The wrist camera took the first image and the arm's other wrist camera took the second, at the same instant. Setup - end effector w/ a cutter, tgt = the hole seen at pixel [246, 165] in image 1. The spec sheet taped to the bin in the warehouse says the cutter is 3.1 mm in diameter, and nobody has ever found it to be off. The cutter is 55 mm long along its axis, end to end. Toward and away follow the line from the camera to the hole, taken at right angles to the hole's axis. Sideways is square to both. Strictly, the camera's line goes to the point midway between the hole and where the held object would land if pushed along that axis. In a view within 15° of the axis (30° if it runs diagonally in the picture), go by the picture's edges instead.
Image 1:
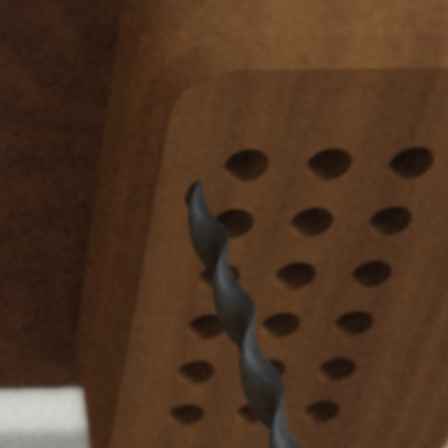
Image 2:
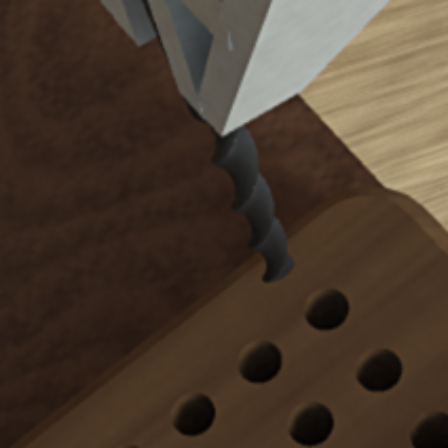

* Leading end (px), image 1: x=193, y=193
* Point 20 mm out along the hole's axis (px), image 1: x=293, y=346
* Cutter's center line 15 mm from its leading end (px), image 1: x=242, y=326
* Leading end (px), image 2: x=278, y=271
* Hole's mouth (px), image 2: x=326, y=309
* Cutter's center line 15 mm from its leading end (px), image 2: x=251, y=201
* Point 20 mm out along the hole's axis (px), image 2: x=282, y=201
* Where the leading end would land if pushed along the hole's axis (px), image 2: x=282, y=280
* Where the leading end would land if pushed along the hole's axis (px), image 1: x=190, y=177

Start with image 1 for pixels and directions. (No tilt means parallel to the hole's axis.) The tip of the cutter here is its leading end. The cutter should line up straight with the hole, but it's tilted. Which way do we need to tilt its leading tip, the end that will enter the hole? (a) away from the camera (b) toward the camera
a

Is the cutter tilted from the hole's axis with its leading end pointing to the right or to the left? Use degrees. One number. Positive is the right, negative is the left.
-5

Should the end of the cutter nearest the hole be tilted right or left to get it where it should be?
right
